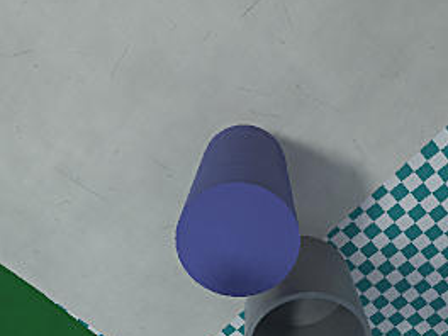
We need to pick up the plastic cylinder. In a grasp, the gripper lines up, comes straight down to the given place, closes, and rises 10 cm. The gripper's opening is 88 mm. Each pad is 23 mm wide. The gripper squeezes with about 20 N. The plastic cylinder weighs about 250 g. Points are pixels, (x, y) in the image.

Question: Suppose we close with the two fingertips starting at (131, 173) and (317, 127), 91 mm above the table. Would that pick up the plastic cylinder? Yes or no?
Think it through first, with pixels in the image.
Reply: Way in: clear.
The fingers overlap it by 29 mm from their tips.
They meet a corner or a slope.
That's too steep for friction to hold.
Answer: No
